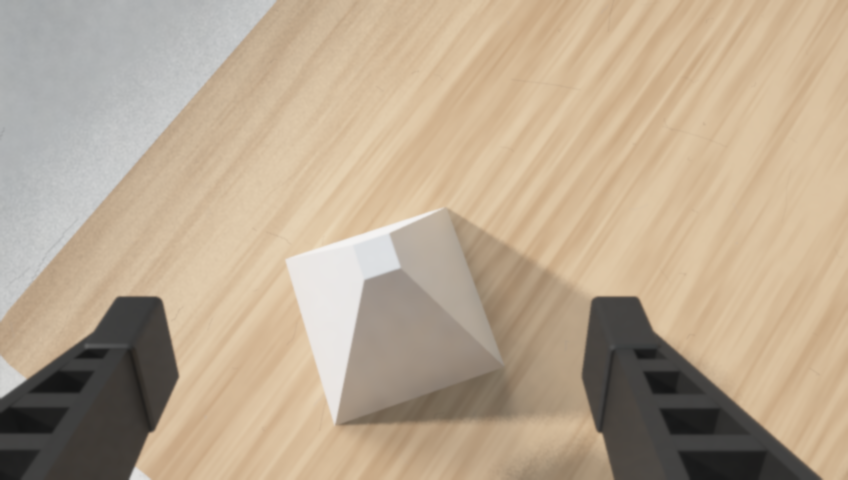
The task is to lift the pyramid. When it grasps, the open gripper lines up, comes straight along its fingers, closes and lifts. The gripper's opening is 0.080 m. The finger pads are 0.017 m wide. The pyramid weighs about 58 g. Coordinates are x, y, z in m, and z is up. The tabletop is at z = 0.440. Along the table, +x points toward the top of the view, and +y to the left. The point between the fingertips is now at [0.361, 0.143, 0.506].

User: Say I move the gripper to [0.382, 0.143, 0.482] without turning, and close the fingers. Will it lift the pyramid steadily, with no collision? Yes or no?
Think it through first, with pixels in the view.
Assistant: Open fingertips: [215, 260] and [558, 260]
Their height above the table: 0.042 m
Way in: clear.
The fingers overlap it by 0.023 m from their tips.
Width at the pads: 0.027 m
Once gripped, the pads press on it about 25° from head-on.
Weight: about 58 g
Center of mass: [389, 299]
The pads can hold that.
Answer: Yes

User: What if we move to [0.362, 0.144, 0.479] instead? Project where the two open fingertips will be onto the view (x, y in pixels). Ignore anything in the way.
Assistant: [208, 351] and [556, 351]

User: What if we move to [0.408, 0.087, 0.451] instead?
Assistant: [447, 198] and [730, 197]
